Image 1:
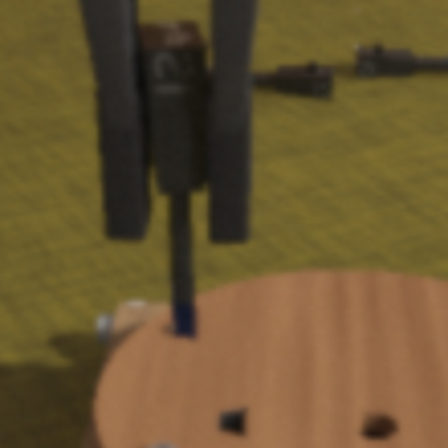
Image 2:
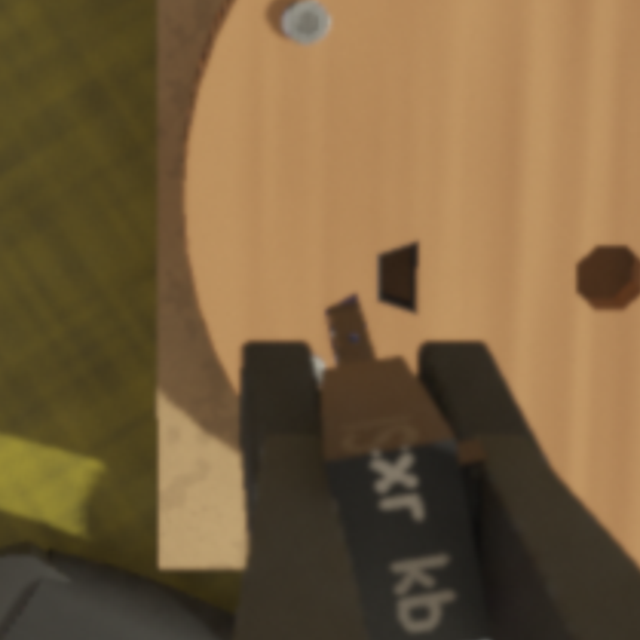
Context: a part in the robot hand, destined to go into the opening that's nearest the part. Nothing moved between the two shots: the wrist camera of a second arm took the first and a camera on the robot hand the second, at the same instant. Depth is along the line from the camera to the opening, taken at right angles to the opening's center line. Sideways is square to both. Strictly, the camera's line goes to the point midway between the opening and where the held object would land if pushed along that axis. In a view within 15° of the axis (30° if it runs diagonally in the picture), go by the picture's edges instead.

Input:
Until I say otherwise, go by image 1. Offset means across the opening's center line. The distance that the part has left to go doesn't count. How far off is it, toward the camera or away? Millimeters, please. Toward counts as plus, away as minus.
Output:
-1.0 mm
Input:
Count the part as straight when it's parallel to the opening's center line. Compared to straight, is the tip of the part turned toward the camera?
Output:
Yes
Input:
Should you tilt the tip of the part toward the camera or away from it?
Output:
away
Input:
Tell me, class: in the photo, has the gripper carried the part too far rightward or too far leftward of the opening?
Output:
It has carried it too far leftward.
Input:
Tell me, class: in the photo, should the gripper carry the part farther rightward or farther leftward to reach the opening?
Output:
It should carry it farther rightward.
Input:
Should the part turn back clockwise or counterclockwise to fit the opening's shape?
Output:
clockwise
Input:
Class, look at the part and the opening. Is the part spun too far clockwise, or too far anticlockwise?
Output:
anticlockwise
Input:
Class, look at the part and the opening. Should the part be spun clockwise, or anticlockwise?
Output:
clockwise
